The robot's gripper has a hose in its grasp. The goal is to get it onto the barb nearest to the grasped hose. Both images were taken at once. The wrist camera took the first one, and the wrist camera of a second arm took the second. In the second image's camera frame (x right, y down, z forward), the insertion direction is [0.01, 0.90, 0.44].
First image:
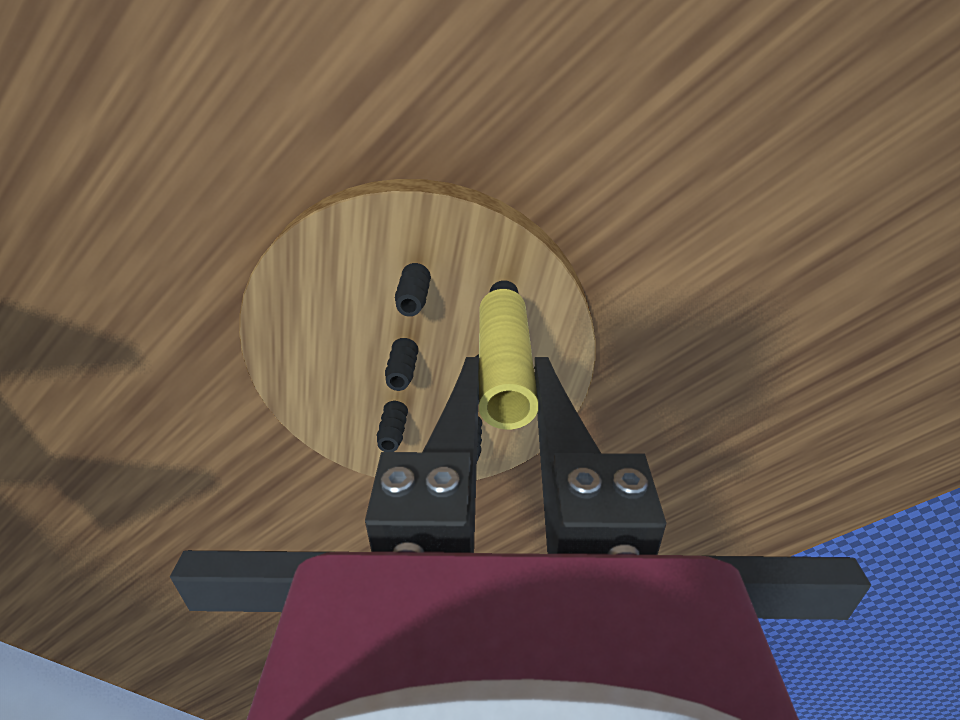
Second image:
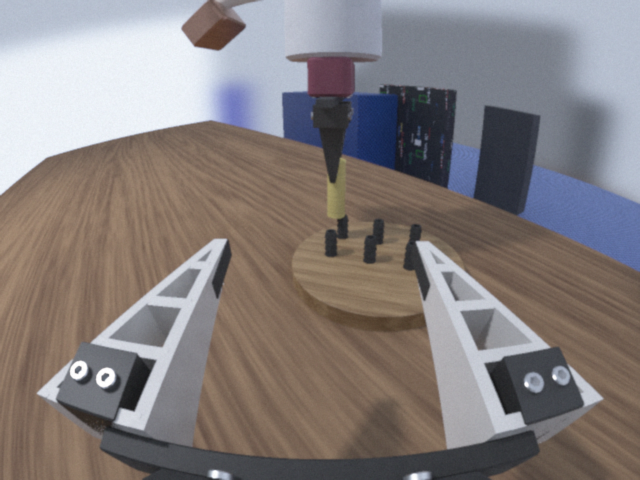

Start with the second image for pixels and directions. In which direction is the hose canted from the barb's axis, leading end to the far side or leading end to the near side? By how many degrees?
near side, 1°

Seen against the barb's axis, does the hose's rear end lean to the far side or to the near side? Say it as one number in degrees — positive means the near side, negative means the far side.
-1
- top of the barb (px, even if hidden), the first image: (504, 323)
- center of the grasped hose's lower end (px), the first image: (502, 309)
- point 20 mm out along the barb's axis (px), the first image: (505, 359)
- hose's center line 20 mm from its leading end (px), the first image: (504, 343)
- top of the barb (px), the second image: (342, 215)
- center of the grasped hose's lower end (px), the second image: (336, 215)
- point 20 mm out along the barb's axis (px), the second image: (343, 193)
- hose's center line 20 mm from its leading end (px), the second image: (336, 193)
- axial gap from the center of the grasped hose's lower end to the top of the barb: 0 mm
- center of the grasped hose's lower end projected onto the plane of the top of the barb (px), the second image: (336, 215)
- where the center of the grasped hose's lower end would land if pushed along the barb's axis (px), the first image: (502, 308)
